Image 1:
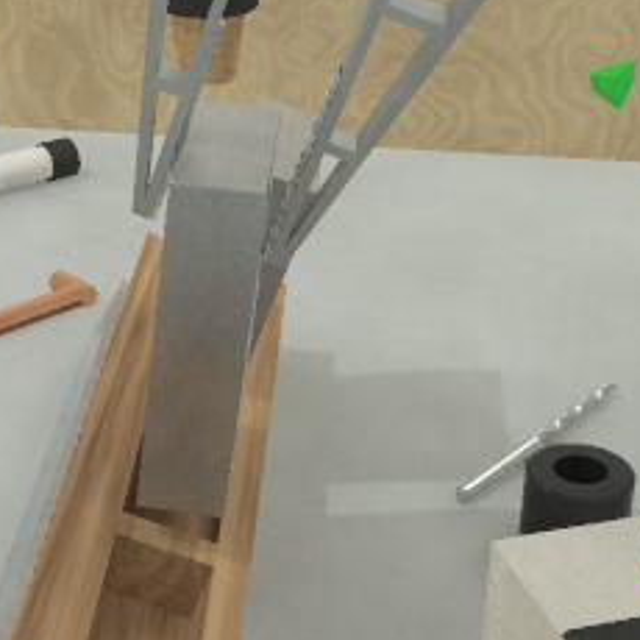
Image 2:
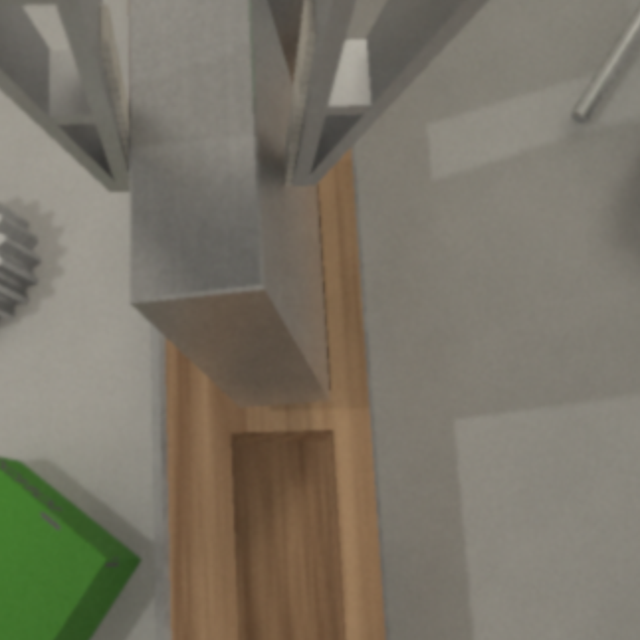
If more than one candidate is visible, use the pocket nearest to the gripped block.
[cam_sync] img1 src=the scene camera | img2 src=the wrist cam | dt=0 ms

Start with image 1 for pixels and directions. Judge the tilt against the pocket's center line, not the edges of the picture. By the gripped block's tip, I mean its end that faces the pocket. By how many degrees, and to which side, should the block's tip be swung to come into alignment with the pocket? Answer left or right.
13 degrees, left
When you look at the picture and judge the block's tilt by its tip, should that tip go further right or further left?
The tip should go further left.
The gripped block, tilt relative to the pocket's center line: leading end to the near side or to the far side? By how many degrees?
0°
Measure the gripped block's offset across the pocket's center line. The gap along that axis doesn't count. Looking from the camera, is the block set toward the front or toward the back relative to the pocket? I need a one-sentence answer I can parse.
It is set toward the front.
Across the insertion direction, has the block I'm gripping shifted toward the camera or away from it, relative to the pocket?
It has shifted toward the camera.
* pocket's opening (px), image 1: [184, 459]
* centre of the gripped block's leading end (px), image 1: [192, 450]
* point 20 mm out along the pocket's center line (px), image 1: [219, 372]
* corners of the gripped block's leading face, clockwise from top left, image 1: [165, 390], [242, 401], [223, 519], [136, 506]
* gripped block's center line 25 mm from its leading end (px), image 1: [207, 328]
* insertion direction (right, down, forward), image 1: [-0.35, 0.79, 0.51]
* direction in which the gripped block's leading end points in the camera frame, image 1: [-0.13, 0.85, 0.50]
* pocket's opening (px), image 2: [274, 266]
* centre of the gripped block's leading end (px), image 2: [279, 281]
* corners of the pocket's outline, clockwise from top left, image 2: [220, 149], [316, 146], [331, 390], [229, 393]
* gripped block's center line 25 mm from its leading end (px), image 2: [250, 227]
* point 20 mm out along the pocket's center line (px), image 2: [280, 224]
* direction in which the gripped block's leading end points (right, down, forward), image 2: [0.24, 0.24, 0.94]
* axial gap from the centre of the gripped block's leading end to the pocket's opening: 5 mm
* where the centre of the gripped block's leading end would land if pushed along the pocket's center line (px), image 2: [277, 290]
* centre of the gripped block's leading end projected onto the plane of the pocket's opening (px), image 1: [183, 473]
